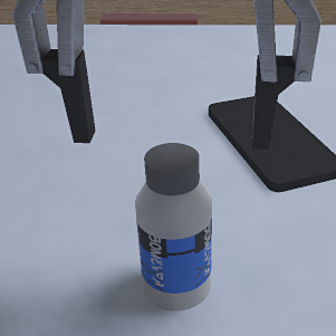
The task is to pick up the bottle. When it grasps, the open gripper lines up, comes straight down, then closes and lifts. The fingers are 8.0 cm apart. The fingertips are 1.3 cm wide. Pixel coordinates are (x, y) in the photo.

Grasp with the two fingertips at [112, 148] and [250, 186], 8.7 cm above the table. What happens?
It's held firmly, and lifts cleanly.
